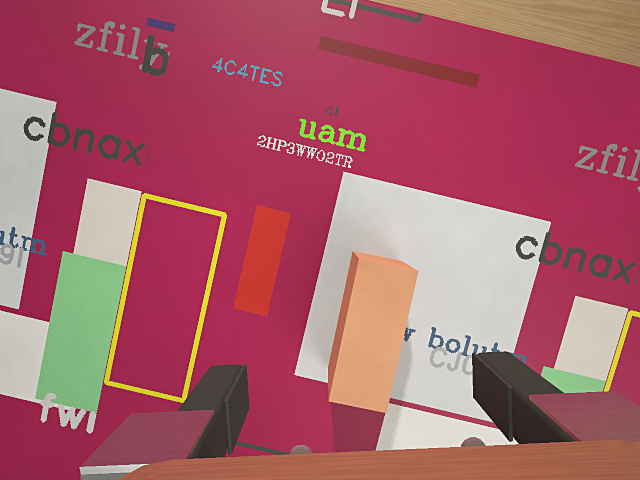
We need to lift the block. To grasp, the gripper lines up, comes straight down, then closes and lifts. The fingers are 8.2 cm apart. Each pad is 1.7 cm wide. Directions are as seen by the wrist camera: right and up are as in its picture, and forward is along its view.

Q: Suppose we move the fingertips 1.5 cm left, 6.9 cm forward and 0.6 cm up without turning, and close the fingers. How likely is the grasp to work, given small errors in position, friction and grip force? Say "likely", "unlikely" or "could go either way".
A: unlikely

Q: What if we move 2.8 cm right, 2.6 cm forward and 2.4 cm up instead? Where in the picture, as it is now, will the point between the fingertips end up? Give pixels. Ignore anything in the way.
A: (416, 303)
